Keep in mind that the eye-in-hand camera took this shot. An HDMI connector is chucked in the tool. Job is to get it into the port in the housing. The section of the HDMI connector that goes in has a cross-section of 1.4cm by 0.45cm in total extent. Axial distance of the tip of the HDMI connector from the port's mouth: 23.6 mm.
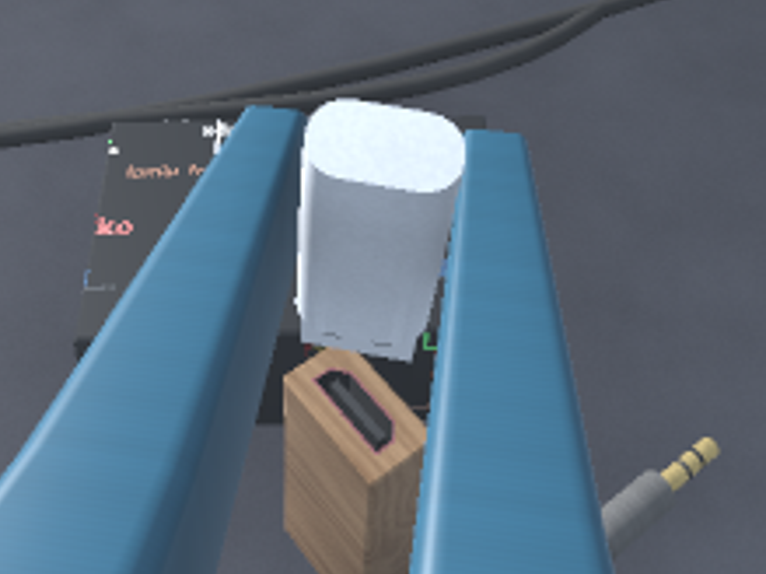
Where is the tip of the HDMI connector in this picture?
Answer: x=358, y=335

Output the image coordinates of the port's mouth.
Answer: x=357, y=406

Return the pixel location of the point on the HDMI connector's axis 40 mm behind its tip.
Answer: x=382, y=167

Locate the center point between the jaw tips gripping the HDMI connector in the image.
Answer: x=384, y=167

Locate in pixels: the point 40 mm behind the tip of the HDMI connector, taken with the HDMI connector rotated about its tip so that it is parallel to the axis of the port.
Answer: x=370, y=97

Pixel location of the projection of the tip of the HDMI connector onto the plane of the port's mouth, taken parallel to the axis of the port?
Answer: x=353, y=442

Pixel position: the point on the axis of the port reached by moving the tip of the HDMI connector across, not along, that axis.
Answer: x=363, y=298

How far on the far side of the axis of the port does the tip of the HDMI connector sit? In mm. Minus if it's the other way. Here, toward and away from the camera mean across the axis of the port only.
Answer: -5.7

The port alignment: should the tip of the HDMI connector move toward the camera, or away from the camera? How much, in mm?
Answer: Away, 5.7 mm

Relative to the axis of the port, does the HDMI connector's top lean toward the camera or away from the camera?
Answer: Toward

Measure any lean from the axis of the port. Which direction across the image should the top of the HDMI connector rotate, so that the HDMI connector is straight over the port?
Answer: Left

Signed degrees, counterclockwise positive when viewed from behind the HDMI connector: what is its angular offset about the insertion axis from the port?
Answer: +43

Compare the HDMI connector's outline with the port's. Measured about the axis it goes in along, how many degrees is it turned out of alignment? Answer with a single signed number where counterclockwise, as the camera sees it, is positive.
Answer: +43 degrees

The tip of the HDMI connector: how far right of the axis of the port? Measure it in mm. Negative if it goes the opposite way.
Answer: -0.4

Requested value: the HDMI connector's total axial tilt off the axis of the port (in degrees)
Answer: 13 degrees
